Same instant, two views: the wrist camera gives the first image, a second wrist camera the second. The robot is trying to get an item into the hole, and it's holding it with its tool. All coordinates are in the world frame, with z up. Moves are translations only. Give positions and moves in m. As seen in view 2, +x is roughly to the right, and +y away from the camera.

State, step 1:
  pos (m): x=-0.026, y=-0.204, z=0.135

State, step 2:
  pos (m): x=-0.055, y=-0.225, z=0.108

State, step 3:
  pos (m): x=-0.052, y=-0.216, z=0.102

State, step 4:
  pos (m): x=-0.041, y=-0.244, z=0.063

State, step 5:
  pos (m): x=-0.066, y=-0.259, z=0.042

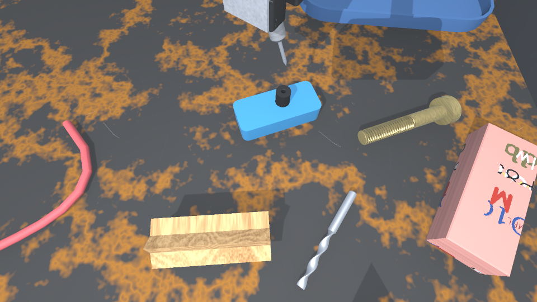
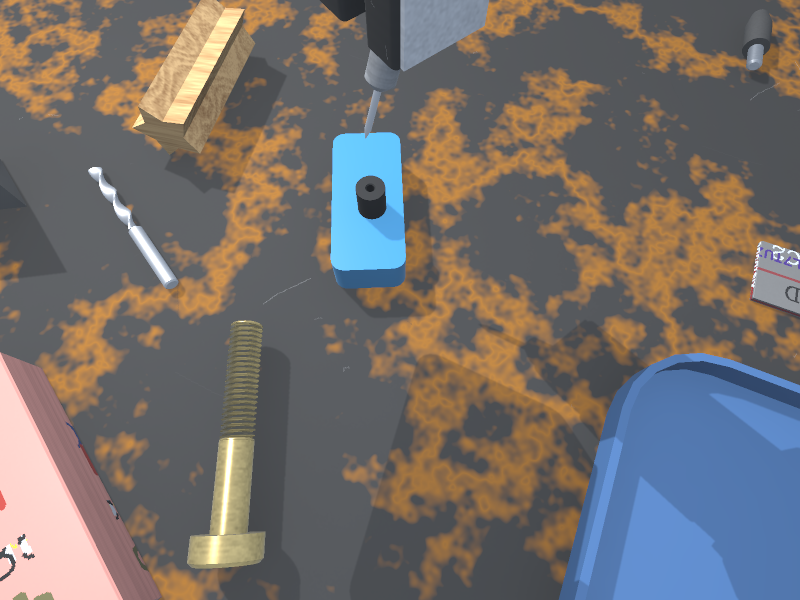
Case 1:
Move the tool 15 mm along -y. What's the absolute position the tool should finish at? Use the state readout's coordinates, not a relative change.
x=-0.066, y=-0.274, z=0.042

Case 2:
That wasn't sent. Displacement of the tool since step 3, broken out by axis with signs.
x=-0.014, y=-0.043, z=-0.060
